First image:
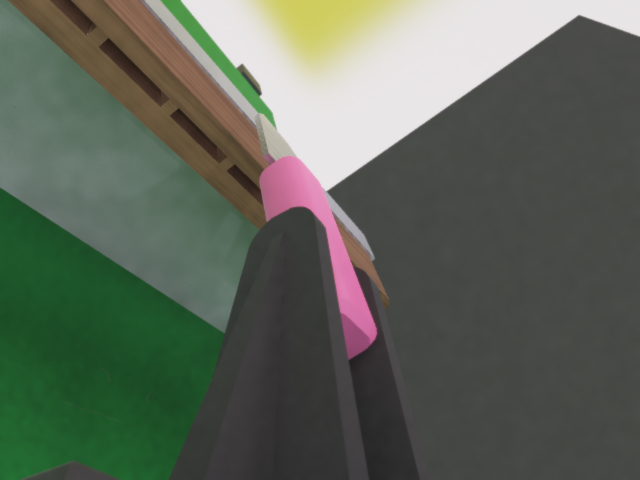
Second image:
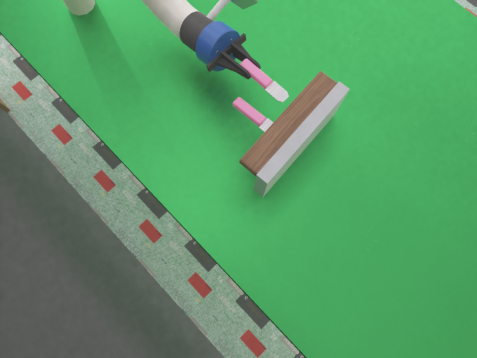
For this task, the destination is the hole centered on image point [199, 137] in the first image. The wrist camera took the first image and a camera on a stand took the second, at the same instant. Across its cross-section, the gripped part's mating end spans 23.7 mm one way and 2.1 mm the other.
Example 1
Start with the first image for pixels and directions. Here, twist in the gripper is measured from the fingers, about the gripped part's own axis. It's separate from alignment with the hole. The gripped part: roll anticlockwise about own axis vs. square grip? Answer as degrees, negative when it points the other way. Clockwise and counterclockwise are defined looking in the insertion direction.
0
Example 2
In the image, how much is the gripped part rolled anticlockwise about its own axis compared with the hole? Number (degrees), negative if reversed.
0
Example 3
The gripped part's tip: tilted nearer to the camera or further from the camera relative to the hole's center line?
Further
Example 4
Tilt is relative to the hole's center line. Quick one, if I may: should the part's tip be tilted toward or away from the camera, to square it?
Toward
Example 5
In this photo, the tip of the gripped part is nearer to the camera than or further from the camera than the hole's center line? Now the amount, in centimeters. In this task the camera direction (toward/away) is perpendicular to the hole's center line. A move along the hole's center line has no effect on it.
Nearer, 0.17 cm
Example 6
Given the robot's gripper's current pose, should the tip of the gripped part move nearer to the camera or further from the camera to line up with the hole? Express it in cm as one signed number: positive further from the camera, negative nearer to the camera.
0.17
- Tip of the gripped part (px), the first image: (275, 130)
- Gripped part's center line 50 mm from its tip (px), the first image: (296, 203)
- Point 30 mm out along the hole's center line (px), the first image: (203, 180)
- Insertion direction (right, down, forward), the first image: [-0.22, -0.63, 0.75]
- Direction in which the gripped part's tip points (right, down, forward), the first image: [-0.19, -0.59, 0.78]
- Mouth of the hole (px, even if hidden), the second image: (291, 103)
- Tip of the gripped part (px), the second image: (285, 99)
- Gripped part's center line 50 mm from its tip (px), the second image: (264, 81)
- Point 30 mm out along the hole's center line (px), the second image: (278, 93)
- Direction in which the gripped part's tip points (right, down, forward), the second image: [0.72, 0.67, -0.18]
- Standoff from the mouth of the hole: 0.79 cm
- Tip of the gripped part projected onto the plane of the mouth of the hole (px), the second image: (289, 102)
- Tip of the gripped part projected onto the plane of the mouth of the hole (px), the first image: (271, 120)
